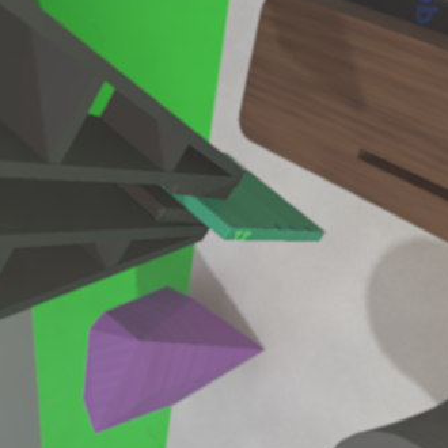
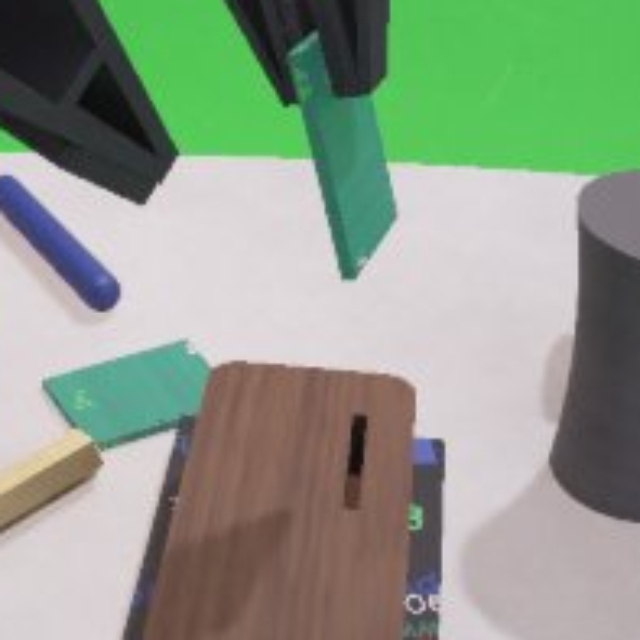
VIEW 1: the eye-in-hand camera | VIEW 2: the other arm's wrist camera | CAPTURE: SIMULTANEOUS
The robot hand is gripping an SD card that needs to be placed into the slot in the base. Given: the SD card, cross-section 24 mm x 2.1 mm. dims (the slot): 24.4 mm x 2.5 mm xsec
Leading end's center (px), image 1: (272, 196)
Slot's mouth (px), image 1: (403, 174)
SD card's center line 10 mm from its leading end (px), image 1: (244, 192)
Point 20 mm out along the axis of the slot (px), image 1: (345, 186)
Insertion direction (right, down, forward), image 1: [0.68, -0.18, 0.71]
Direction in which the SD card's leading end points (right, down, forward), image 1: [0.47, 0.00, 0.88]
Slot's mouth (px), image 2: (355, 460)
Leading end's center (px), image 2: (371, 248)
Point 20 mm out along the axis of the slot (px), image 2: (364, 355)
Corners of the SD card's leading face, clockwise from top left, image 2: (385, 219), (399, 218), (356, 281), (341, 282)
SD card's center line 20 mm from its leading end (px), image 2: (340, 114)
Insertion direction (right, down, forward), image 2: [0.06, 0.75, 0.65]
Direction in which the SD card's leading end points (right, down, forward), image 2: [0.29, 0.85, 0.45]
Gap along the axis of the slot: 39.3 mm
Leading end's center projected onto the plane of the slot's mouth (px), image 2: (355, 466)
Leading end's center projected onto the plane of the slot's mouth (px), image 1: (397, 171)

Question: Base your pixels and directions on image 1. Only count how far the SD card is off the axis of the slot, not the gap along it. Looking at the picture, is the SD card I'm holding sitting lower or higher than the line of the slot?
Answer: higher

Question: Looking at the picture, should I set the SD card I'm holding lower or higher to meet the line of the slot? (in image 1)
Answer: lower

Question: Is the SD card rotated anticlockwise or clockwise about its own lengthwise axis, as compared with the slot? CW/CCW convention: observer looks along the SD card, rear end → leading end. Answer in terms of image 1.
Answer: Clockwise

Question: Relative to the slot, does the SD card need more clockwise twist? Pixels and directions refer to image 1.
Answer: No.

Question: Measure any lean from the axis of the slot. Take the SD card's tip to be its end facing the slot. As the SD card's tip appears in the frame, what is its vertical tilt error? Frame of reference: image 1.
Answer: Tip tilted down

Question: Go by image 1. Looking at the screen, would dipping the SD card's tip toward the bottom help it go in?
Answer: No

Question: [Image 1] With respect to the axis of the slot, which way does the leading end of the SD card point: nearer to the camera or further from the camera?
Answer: Further

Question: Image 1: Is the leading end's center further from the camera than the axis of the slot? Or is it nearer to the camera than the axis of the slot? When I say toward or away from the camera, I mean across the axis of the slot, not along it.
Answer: Further
